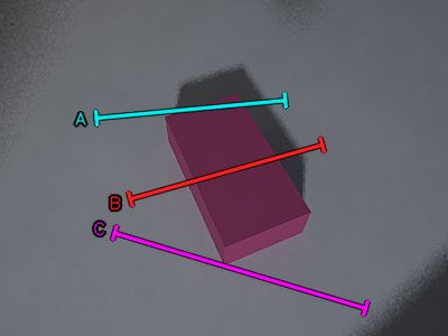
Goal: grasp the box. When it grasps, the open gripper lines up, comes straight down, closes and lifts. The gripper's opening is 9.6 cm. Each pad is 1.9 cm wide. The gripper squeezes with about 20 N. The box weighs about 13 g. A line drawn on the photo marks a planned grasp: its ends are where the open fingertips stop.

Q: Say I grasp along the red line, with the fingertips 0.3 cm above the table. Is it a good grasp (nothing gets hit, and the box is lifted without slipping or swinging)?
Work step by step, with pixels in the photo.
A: Open fingertips: (130, 199) and (322, 144)
Way in: clear.
The fingers overlap it by 1.8 cm from their tips.
Width at the pads: 3.7 cm
Once gripped, the pads press on it head-on.
Weight: about 13 g
Center of mass: (231, 172), 0.5 cm horizontally from the middle of where it's gripped
The pads can hold that.
Answer: Yes.
